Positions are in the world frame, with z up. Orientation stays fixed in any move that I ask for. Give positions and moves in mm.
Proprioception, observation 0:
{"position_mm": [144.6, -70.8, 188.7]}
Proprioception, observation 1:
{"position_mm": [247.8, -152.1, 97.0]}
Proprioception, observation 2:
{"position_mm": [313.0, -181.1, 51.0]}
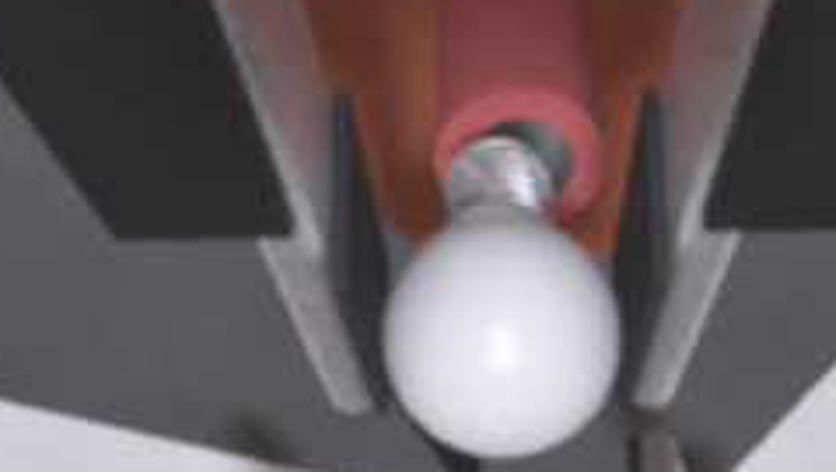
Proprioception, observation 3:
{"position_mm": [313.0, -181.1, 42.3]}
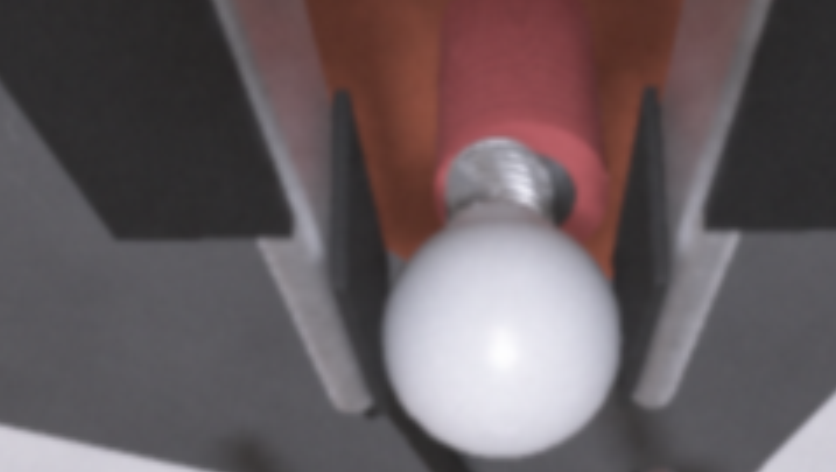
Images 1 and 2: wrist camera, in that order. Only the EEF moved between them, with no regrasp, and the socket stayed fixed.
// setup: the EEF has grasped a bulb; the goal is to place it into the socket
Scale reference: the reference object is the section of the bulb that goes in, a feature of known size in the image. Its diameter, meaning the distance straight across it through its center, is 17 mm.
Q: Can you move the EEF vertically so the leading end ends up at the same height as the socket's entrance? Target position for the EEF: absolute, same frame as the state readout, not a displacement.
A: [313.0, -181.1, 39.3]
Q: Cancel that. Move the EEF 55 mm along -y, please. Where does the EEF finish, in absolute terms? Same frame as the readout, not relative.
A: [313.0, -236.1, 42.3]
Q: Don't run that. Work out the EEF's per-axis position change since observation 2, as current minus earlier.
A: [0.0, 0.0, -8.7]
